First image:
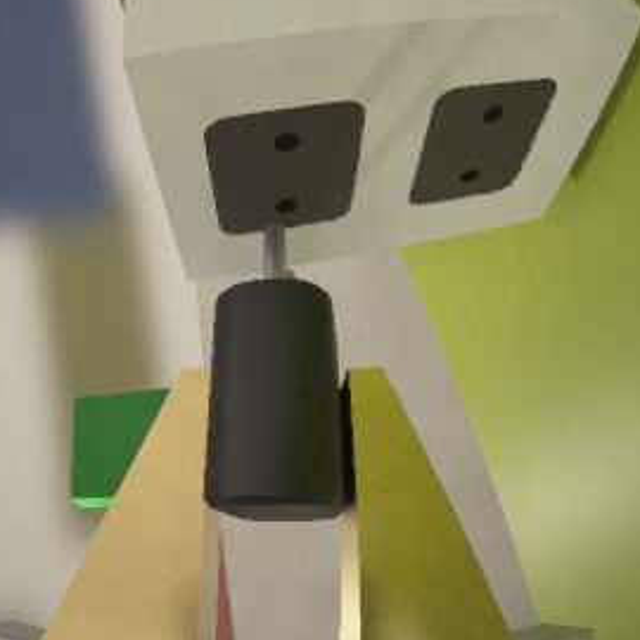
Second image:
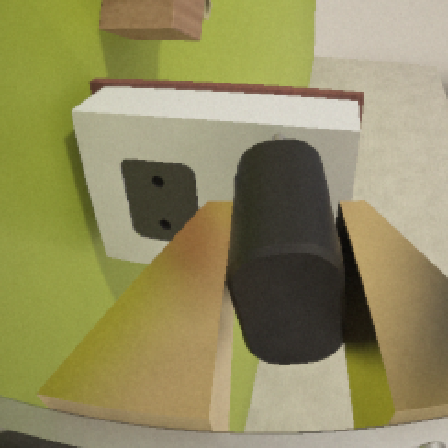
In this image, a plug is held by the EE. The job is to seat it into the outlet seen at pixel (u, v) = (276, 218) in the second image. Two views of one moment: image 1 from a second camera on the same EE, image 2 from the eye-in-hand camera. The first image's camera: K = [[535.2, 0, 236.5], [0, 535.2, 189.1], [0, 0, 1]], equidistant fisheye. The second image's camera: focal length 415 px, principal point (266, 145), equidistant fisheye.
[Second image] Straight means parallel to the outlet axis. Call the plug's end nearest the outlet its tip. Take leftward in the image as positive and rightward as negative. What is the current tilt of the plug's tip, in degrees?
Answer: 10°
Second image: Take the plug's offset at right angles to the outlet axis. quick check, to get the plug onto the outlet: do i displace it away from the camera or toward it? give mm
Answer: away from the camera, 22 mm
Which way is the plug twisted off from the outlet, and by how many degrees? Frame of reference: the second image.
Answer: Counterclockwise, 8°
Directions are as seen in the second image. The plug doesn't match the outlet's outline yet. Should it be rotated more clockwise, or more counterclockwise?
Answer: It should be rotated more clockwise.
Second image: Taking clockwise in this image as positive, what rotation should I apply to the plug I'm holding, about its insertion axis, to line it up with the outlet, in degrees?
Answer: +8°
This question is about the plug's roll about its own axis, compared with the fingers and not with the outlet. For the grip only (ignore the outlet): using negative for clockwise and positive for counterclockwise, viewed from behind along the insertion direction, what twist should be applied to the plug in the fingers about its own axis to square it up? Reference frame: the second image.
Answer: -8°
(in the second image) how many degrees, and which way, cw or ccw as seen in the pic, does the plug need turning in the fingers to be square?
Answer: 8° cw
